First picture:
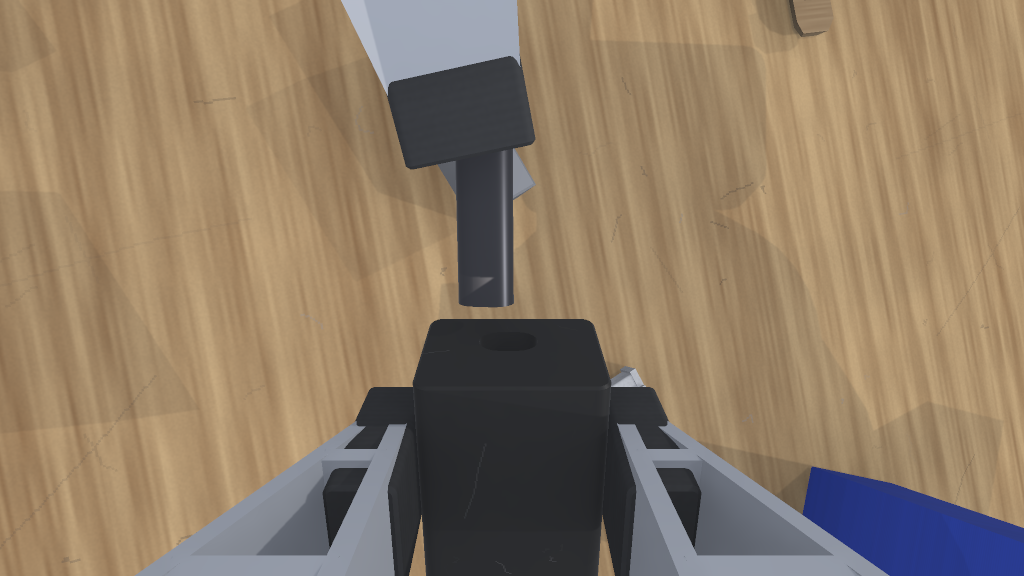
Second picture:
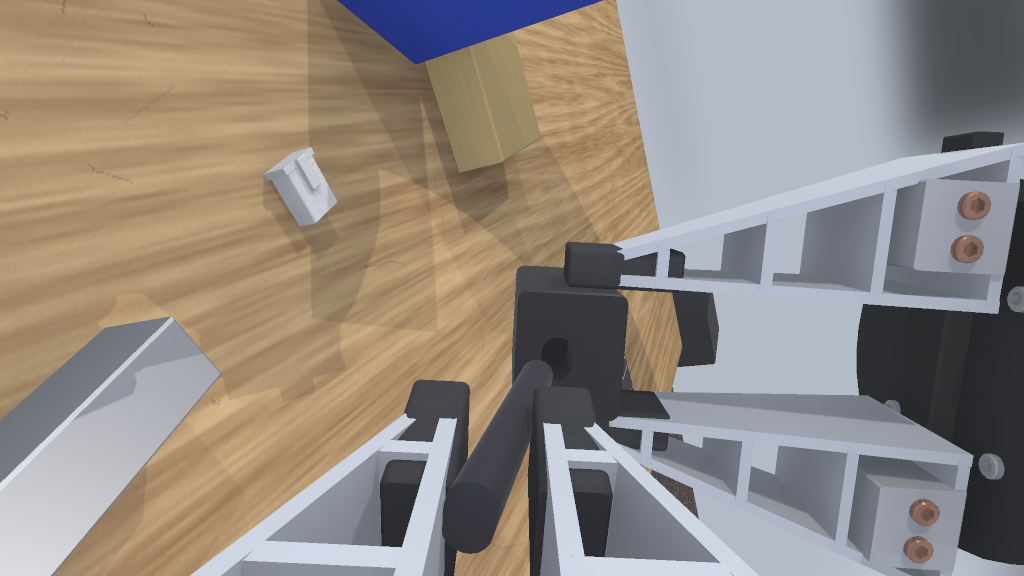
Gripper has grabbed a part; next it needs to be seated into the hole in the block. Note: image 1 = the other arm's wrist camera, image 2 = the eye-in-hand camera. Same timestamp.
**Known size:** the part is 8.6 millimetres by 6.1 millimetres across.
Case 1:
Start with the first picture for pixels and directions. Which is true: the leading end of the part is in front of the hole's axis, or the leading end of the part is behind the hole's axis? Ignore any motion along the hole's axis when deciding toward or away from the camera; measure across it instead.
Behind
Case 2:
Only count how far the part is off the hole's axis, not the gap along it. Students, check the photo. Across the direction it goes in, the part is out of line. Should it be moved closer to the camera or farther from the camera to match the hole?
Closer
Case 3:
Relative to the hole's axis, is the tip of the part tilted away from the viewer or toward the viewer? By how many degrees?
10° toward
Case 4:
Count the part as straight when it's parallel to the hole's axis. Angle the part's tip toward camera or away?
away
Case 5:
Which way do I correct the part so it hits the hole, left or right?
right
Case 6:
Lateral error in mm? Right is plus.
-3.3 mm
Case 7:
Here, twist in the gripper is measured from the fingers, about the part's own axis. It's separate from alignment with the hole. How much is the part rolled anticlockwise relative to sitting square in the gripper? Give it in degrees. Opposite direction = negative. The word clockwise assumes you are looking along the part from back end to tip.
-9
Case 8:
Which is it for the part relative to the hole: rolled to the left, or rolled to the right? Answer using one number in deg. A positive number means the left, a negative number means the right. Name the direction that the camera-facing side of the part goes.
9
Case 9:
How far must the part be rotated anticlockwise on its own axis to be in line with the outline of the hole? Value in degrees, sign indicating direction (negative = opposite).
9
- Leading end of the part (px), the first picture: (486, 302)
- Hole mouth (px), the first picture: (508, 341)
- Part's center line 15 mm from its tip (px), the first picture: (484, 205)
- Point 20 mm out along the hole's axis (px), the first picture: (508, 211)
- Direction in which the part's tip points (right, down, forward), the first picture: [0.01, 0.98, 0.19]
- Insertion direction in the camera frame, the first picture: [0.00, 0.93, 0.36]
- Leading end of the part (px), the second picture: (535, 380)
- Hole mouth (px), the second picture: (557, 358)
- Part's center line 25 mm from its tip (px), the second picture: (513, 427)
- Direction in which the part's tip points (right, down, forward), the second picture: [0.18, -0.14, 0.97]
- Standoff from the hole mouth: 4.5 mm
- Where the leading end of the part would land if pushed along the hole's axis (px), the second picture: (535, 374)
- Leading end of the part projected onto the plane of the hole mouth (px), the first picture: (486, 329)
